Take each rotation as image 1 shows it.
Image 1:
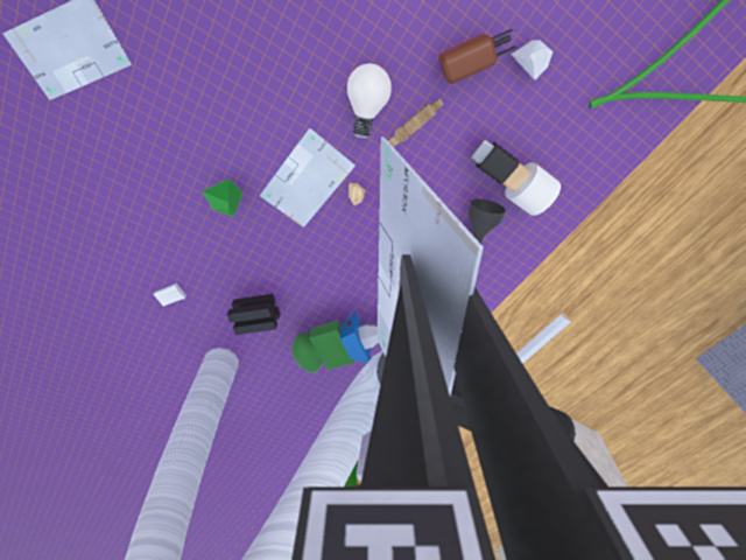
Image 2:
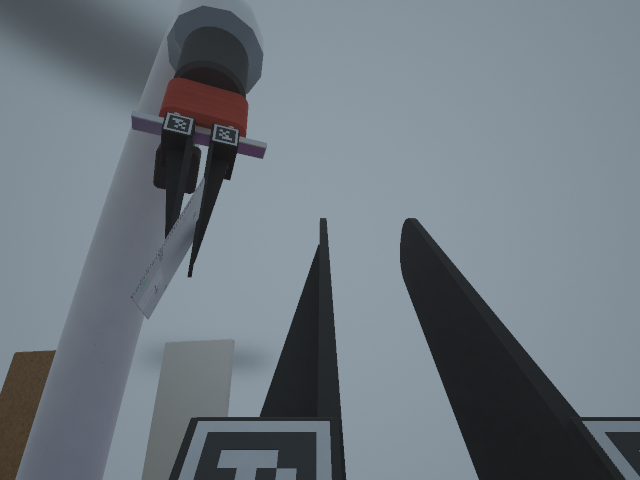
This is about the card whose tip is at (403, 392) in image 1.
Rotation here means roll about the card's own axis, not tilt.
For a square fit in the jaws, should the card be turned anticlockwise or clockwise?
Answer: Clockwise
